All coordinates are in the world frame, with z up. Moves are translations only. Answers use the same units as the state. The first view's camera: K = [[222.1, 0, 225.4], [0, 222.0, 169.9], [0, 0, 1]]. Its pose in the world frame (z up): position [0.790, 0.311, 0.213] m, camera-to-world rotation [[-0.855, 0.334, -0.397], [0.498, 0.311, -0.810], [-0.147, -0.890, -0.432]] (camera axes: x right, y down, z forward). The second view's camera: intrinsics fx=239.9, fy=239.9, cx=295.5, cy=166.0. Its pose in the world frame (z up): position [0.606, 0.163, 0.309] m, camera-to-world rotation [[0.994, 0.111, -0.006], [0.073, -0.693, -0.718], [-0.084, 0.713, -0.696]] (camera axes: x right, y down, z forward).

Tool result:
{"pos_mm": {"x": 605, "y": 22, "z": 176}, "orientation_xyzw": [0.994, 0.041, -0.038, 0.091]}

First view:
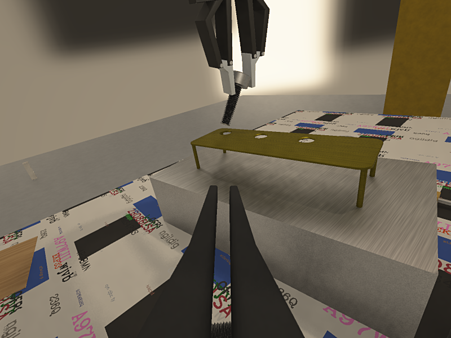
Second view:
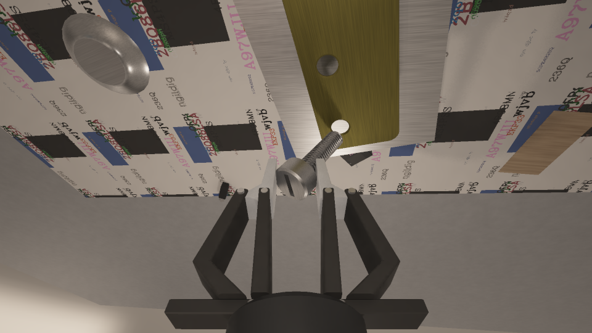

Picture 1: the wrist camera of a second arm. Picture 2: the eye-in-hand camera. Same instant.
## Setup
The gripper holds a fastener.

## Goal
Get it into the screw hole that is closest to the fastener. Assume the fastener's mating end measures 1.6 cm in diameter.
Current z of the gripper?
176 mm
